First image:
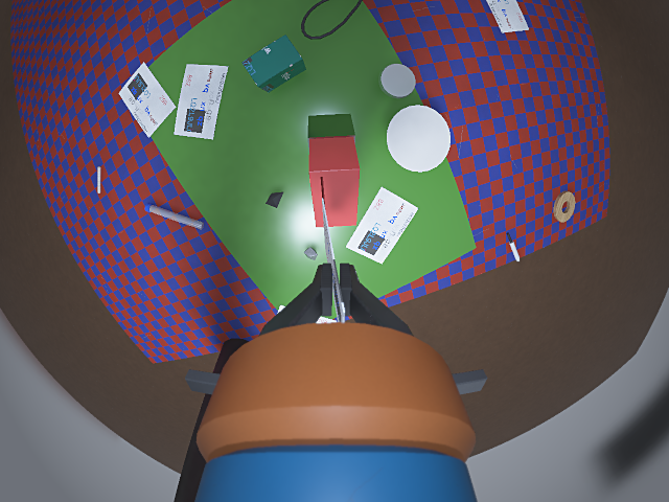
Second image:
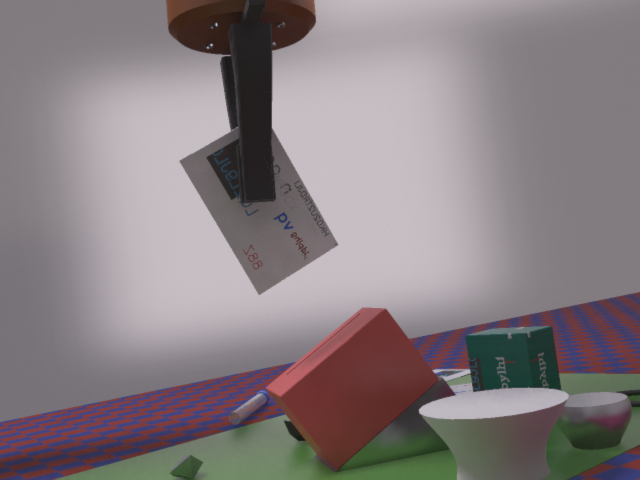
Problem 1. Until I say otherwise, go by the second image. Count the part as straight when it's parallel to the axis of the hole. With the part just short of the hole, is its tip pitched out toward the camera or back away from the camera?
Back away from the camera
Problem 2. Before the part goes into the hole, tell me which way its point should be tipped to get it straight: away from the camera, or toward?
Toward
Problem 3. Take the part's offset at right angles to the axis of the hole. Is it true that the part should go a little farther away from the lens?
No
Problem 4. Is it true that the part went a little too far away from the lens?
Yes
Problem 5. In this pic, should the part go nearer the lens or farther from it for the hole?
Nearer
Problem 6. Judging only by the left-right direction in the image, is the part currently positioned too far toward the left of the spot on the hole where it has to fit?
No
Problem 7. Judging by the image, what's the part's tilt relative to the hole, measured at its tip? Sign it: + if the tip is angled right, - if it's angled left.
-7°
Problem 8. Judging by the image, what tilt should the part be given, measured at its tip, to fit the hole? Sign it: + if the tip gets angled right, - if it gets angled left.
7°
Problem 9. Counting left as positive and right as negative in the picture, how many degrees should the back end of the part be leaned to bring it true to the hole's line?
7°
